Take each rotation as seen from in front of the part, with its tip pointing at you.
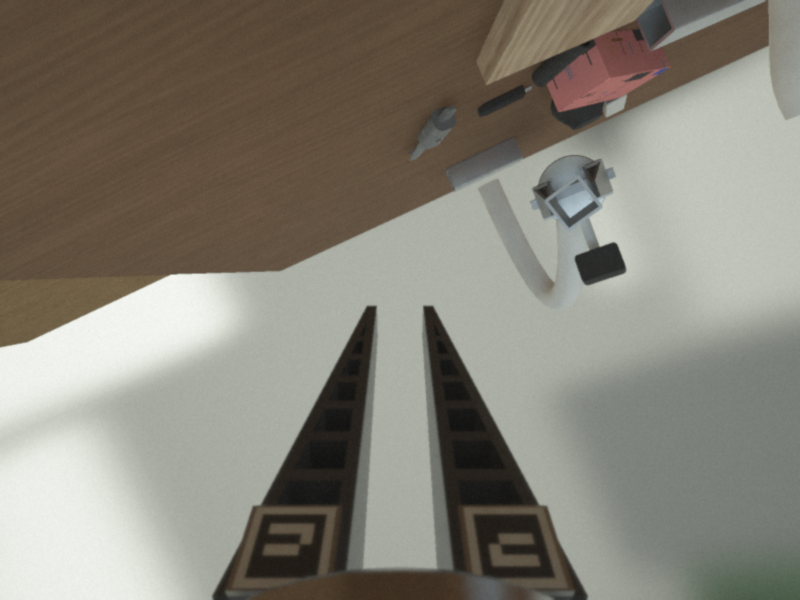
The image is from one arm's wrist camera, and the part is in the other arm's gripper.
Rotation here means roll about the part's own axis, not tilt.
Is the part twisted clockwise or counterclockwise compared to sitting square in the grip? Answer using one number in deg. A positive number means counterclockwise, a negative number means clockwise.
16
